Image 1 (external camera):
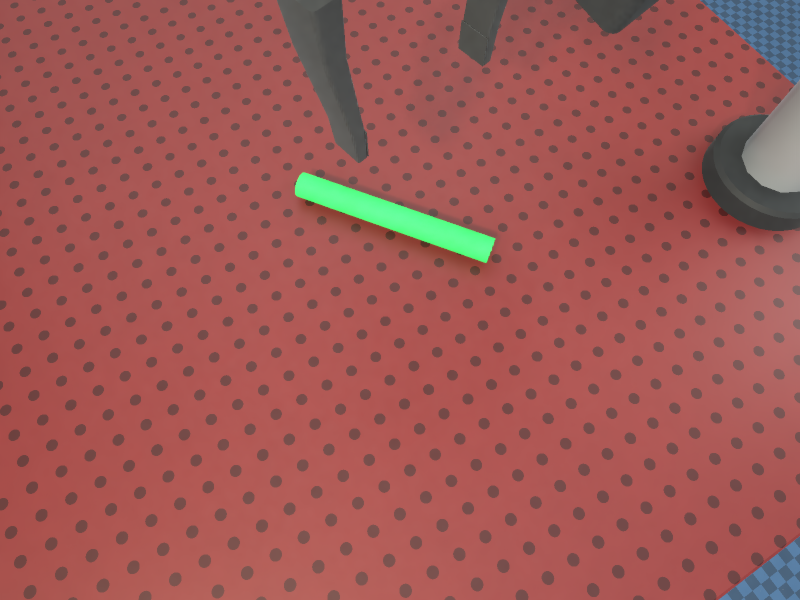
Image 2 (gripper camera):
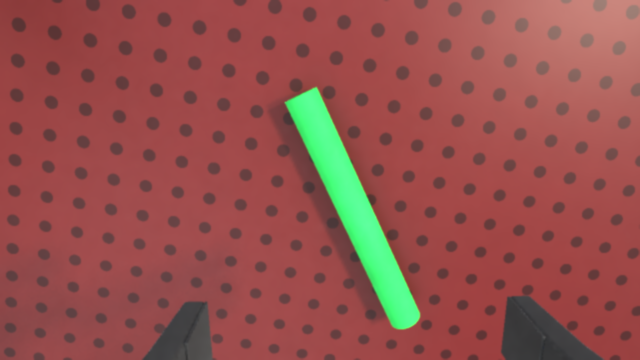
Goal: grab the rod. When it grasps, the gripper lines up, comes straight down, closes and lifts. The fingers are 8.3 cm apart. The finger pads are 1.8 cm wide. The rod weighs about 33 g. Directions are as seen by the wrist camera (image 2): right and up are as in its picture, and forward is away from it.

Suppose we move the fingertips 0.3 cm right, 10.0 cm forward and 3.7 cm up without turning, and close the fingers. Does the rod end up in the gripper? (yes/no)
no

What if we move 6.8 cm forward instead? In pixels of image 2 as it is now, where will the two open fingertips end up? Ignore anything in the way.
[251, 274] and [435, 271]

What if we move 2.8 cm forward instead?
[232, 300] and [467, 296]

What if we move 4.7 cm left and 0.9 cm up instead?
[43, 297] and [337, 292]

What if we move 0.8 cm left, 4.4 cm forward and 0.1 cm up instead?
[220, 286] and [433, 282]

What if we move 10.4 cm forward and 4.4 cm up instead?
[262, 176] and [416, 174]
